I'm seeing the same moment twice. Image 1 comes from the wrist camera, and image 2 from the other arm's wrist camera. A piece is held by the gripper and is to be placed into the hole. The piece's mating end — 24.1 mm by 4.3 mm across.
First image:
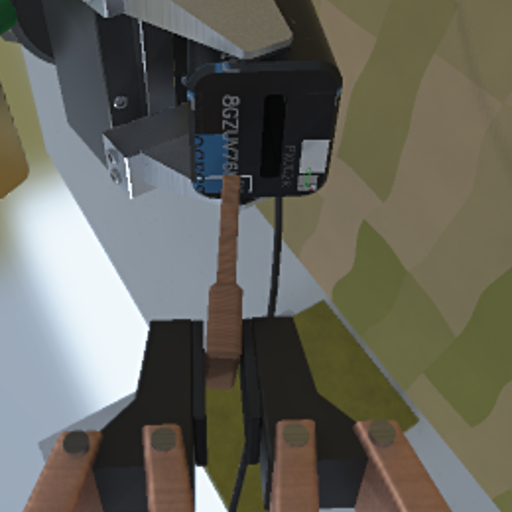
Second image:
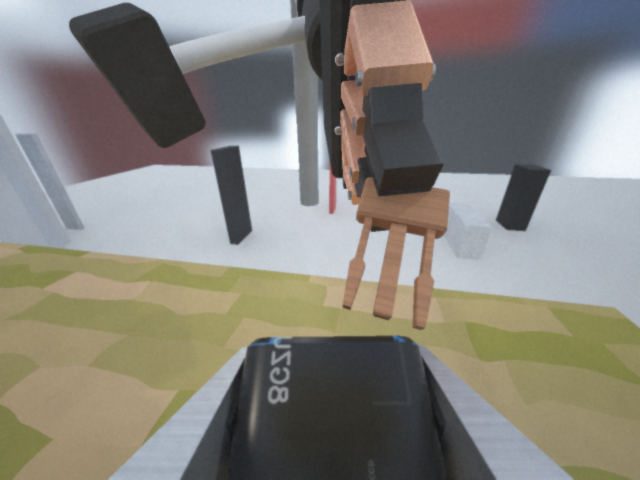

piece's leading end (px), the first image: (229, 198)
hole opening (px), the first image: (272, 138)
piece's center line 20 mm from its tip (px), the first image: (226, 268)
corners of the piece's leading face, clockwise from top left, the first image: (222, 174), (240, 175), (235, 219), (220, 218)
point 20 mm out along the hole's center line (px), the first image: (282, 189)
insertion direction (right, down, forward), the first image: [-0.03, -0.68, 0.73]
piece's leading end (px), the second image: (381, 317)
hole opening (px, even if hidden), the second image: (331, 350)
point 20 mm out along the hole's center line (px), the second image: (329, 287)
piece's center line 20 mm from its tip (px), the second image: (393, 252)
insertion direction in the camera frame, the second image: [0.00, 0.83, -0.55]
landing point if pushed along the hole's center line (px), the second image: (385, 342)
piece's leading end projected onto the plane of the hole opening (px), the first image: (228, 182)
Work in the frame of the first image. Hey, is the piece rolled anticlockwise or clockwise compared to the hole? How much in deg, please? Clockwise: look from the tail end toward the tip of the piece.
2° clockwise
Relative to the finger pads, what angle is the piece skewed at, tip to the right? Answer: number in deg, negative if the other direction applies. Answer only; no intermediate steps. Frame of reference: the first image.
5
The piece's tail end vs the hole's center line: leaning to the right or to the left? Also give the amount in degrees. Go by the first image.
8° left
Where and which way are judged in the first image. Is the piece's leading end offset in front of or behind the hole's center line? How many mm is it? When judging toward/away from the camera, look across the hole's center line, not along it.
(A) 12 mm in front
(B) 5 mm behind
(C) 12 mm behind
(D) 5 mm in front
C
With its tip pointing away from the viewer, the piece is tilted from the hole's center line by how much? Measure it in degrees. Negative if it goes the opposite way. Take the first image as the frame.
-17
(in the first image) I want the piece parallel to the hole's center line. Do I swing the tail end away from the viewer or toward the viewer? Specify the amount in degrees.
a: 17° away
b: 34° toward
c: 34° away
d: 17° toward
d
